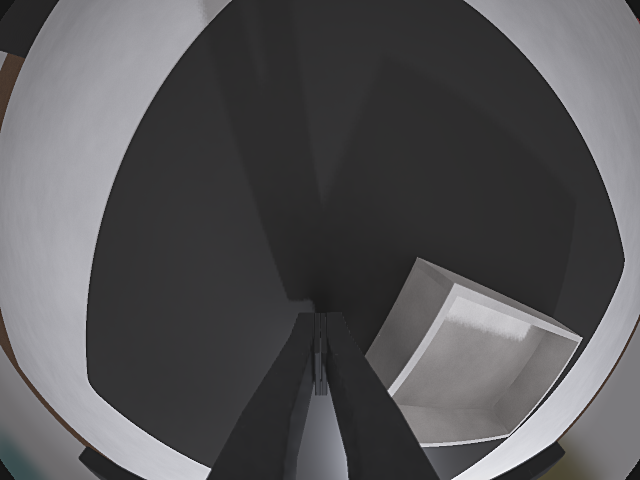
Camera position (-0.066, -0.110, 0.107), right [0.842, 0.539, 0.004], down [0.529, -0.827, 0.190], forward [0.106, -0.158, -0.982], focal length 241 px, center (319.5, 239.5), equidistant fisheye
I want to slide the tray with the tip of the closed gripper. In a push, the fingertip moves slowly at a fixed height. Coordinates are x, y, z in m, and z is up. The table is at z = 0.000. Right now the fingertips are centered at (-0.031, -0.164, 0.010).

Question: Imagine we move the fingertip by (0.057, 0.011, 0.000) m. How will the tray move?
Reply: It slides along with almost no turn.

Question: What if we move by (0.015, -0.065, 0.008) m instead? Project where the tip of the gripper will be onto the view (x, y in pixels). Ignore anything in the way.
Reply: (281, 423)

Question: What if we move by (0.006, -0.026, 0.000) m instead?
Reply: (303, 372)

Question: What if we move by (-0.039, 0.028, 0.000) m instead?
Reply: (277, 240)

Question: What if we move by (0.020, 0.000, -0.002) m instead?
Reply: (353, 347)
